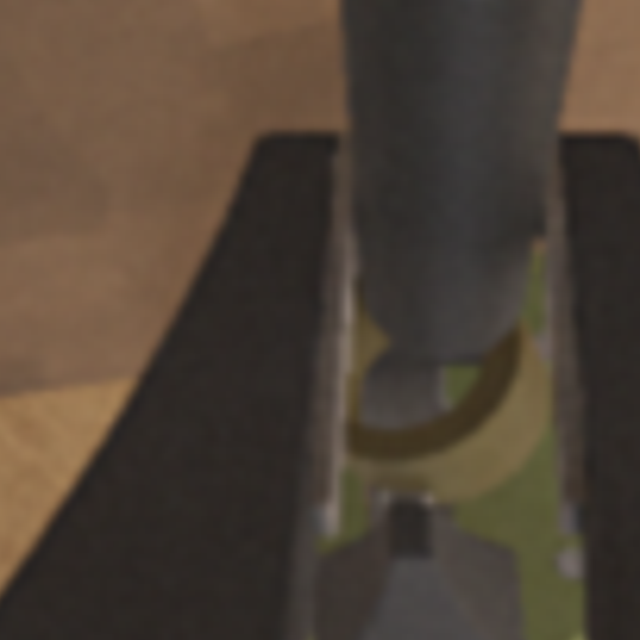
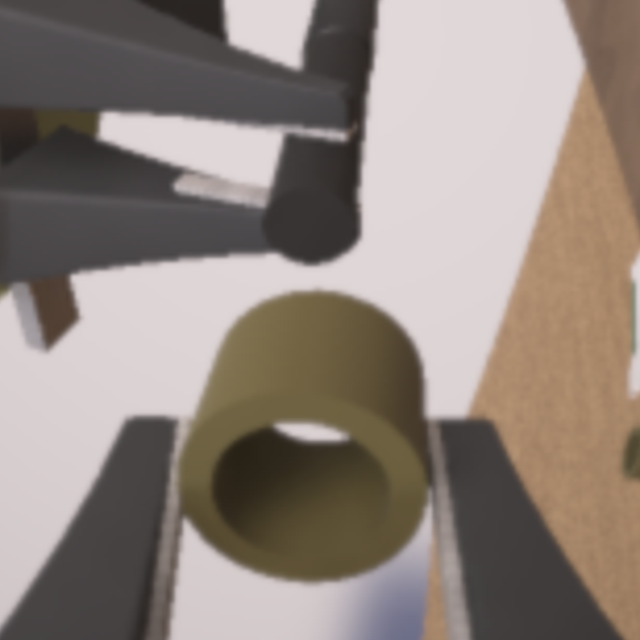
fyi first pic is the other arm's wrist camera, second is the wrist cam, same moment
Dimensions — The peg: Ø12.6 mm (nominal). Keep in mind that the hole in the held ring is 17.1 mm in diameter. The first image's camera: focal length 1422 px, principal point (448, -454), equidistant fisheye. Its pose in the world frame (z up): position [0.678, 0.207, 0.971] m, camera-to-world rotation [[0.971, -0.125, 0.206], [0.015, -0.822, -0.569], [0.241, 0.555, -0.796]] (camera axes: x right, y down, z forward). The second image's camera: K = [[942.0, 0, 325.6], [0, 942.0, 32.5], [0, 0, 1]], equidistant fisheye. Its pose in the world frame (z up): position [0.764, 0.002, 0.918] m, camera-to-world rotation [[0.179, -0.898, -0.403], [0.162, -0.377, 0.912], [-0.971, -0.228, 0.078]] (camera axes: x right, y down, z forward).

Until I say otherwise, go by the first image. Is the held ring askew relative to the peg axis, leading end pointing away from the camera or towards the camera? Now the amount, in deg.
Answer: 0.8° towards

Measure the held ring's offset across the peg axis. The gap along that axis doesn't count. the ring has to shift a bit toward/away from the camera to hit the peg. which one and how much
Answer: toward, 3.3 mm

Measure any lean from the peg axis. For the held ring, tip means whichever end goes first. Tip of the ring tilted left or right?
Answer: Left

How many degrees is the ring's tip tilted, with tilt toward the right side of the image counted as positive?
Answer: -11.6°
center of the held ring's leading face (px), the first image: (394, 343)
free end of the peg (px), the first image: (443, 284)
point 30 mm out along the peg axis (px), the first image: (437, 389)
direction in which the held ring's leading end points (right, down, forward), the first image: [-0.18, -0.75, -0.63]
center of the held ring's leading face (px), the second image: (319, 381)
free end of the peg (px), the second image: (309, 227)
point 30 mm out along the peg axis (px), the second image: (282, 382)
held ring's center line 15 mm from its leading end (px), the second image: (306, 458)
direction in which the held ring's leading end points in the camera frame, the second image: [0.08, -0.19, 0.98]
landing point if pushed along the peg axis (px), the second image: (335, 252)
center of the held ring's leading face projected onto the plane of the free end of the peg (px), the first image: (391, 246)

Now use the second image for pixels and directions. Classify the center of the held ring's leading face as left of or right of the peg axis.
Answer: right

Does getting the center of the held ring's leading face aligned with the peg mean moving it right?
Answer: no
